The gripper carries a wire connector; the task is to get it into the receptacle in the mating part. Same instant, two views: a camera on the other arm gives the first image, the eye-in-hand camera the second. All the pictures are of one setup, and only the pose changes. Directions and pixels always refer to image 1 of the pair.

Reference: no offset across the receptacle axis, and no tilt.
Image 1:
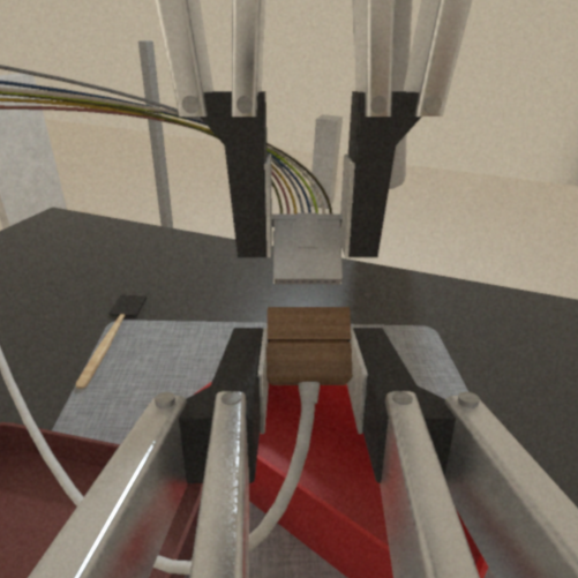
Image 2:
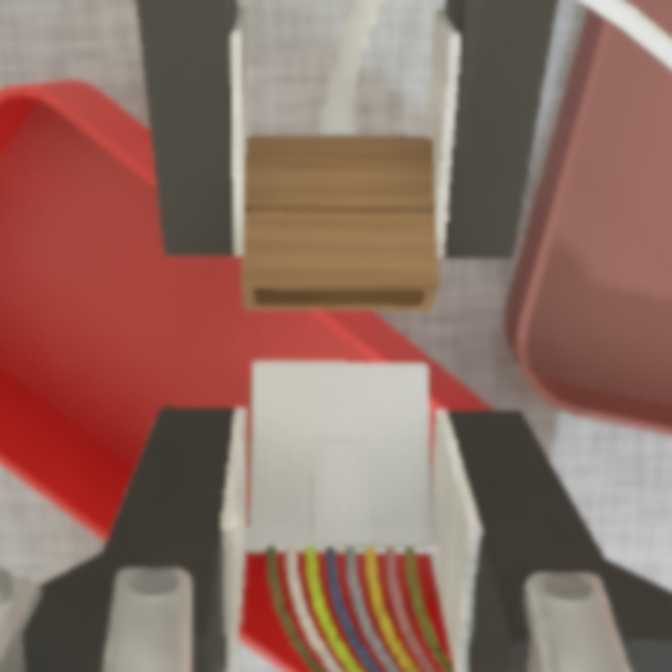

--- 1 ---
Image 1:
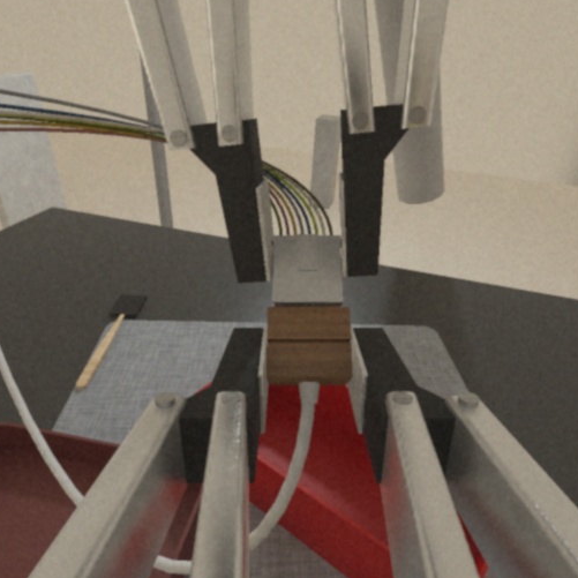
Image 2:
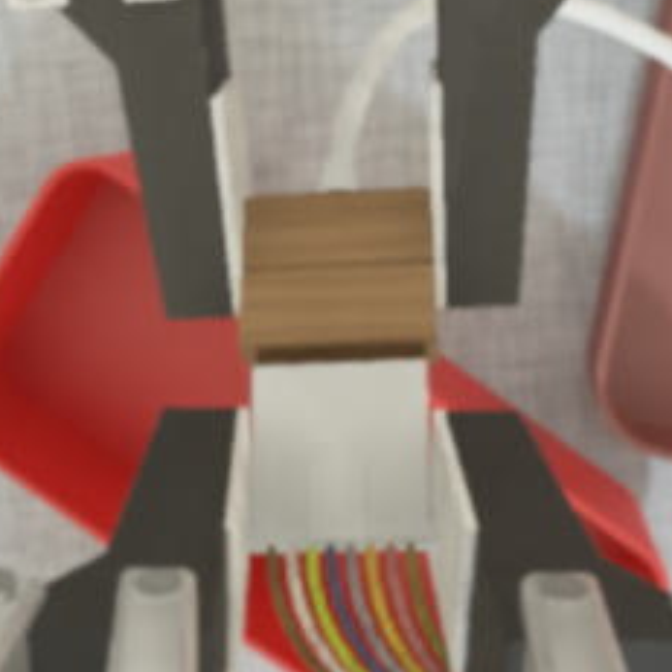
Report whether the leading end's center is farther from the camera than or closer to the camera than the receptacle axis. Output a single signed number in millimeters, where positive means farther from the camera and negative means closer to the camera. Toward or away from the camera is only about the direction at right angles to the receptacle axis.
0.1
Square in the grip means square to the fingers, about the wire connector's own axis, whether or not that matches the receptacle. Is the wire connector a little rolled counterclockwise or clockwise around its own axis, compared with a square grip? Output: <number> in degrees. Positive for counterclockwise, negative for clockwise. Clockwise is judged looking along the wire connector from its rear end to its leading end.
7
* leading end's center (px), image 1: x=307, y=304

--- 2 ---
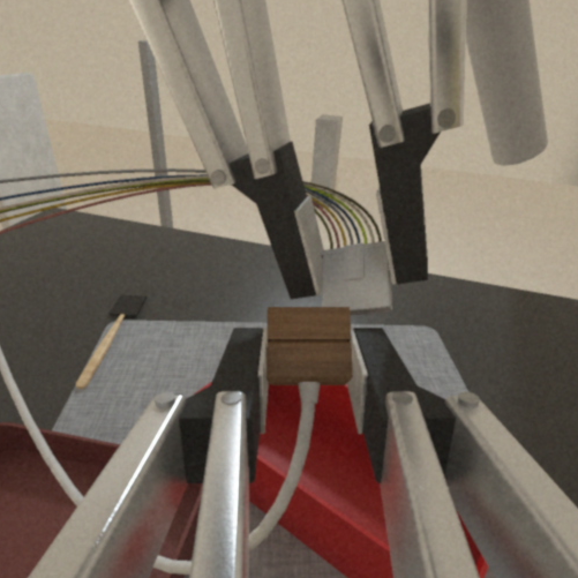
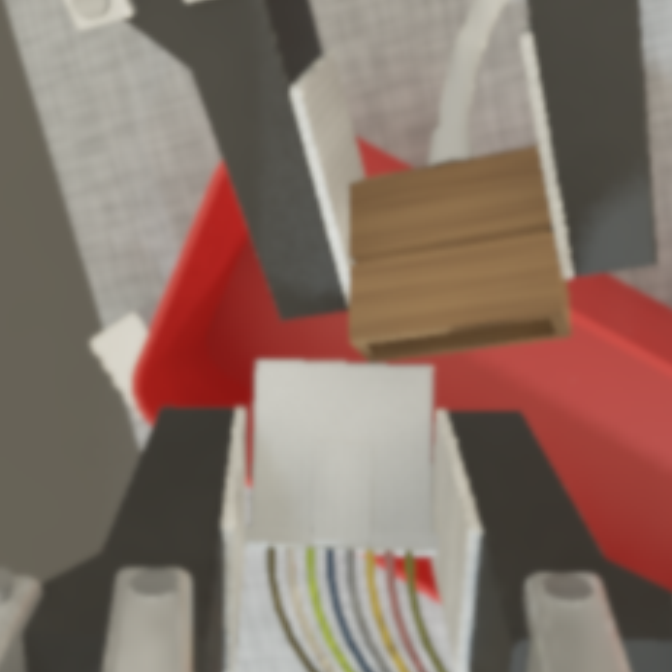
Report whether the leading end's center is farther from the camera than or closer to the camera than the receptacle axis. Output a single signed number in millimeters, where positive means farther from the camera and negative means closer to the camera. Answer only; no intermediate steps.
4.9
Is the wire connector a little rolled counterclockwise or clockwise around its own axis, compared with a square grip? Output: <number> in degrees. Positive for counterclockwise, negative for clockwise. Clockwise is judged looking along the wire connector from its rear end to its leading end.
0
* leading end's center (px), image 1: x=356, y=312

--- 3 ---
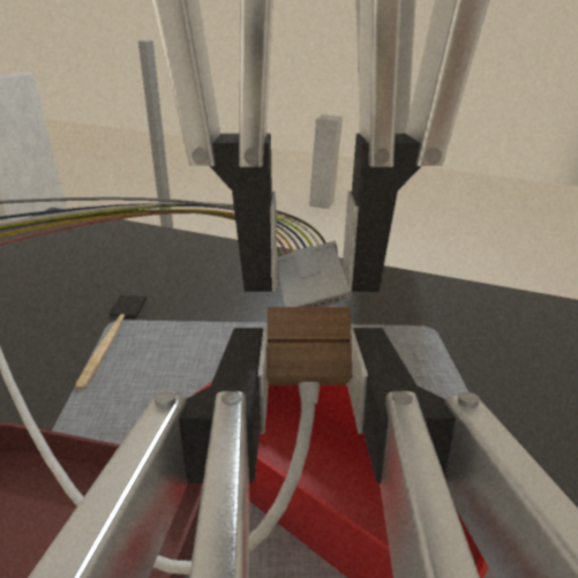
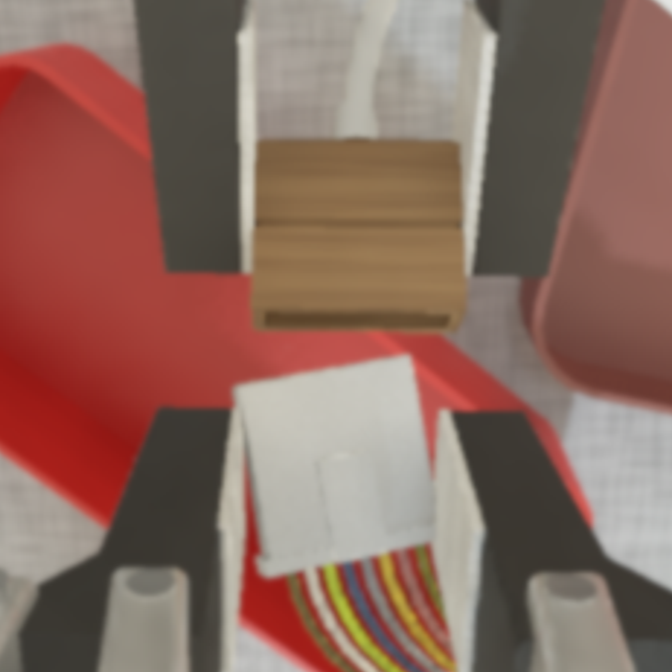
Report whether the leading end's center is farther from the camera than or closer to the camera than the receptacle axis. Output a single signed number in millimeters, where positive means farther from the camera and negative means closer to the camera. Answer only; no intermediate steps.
6.5
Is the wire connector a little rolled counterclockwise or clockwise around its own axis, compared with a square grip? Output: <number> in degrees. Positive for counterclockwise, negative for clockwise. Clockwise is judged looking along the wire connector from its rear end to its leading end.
-12
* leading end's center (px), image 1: x=319, y=304

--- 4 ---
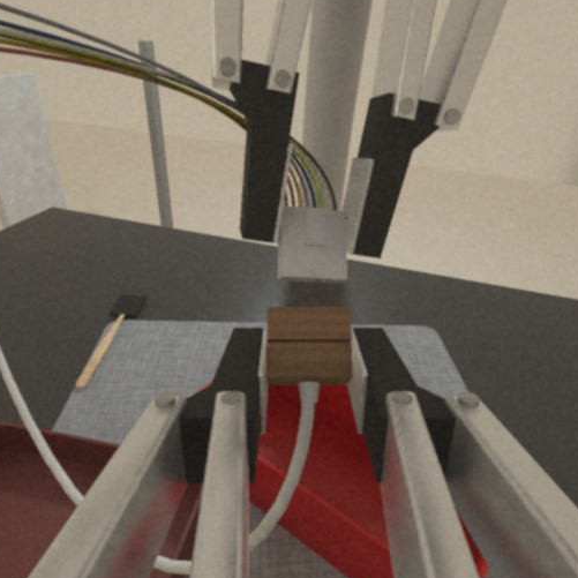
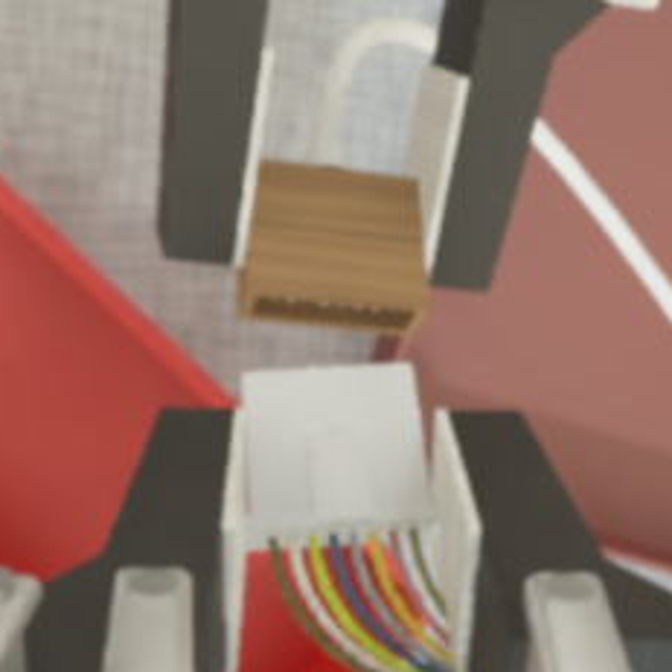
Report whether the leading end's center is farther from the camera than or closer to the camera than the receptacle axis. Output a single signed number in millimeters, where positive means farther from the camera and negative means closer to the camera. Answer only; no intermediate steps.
-0.6
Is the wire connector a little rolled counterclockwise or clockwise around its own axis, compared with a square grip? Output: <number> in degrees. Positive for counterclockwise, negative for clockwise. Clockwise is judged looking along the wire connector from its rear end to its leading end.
1
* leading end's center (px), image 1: x=312, y=280
